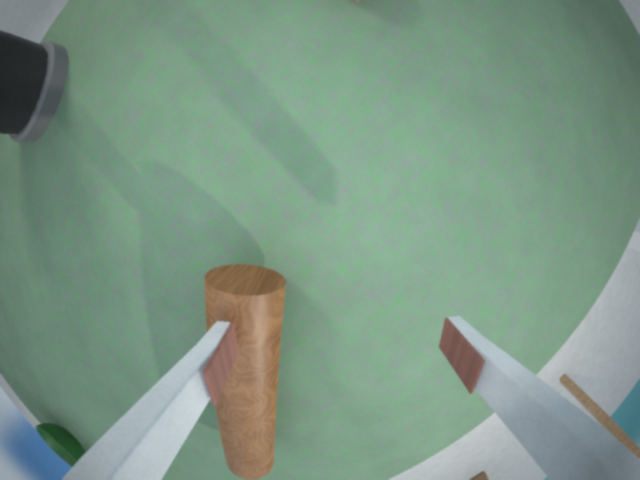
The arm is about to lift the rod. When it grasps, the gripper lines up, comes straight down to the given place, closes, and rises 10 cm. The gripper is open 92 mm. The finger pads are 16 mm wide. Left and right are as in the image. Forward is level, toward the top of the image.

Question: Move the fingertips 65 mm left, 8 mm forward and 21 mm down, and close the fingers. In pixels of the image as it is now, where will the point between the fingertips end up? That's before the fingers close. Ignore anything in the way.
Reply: (211, 299)

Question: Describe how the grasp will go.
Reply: It's held firmly, and lifts cleanly.
